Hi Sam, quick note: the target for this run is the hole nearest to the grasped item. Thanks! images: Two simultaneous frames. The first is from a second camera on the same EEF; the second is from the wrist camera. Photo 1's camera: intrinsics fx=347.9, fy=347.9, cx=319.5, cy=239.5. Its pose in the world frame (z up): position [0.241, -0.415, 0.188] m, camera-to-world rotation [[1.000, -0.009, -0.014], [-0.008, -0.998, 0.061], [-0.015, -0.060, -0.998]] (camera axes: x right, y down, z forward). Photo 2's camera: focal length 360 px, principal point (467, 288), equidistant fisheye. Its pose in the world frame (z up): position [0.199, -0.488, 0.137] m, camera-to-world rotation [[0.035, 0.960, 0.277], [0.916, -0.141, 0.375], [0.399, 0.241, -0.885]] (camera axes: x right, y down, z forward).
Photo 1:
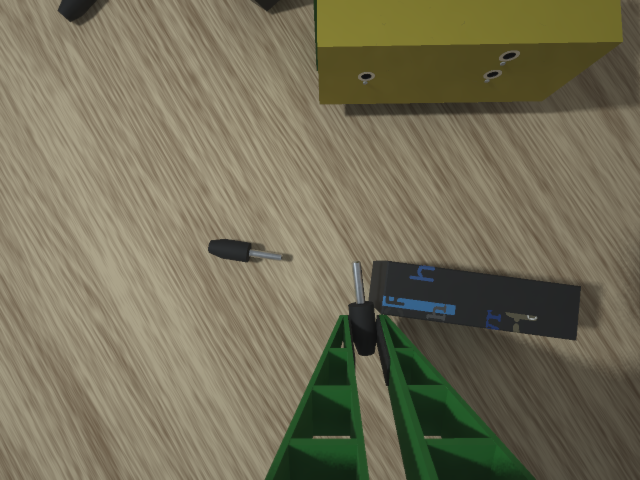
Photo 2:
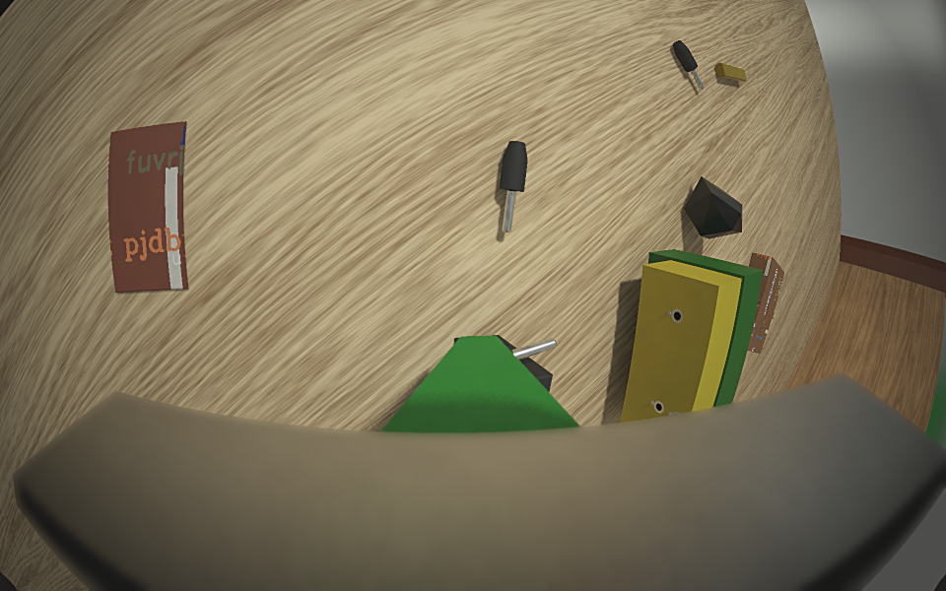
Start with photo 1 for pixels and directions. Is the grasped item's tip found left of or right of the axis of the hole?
left
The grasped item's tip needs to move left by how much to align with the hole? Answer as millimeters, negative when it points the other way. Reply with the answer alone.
-5.6
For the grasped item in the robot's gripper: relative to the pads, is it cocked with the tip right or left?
left
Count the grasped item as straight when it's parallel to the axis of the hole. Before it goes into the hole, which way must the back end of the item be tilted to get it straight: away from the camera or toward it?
The back end must be tilted 6° toward the camera.
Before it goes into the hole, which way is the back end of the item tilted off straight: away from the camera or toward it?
The back end is tilted 6° away from the camera.
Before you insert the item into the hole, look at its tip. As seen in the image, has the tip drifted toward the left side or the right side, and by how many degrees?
The left side, 6 degrees
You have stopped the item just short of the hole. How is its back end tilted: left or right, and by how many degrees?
Right, 6°
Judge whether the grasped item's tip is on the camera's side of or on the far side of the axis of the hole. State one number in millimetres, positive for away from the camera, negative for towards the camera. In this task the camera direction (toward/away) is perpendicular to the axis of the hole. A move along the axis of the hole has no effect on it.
-0.8
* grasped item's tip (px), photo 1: (355, 261)
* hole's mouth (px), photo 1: (366, 76)
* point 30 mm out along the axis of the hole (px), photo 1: (367, 145)
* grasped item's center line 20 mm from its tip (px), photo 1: (361, 308)
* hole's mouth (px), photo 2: (677, 316)
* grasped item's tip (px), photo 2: (554, 342)
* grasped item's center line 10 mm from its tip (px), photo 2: (529, 350)
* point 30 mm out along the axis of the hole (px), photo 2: (640, 328)
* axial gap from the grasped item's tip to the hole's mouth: 79.1 mm
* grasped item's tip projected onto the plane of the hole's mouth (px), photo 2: (679, 305)
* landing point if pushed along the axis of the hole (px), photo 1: (353, 76)
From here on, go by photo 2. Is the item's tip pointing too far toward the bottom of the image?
No
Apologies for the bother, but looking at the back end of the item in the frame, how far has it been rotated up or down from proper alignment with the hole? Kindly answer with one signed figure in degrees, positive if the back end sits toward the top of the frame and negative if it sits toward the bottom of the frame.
-3°
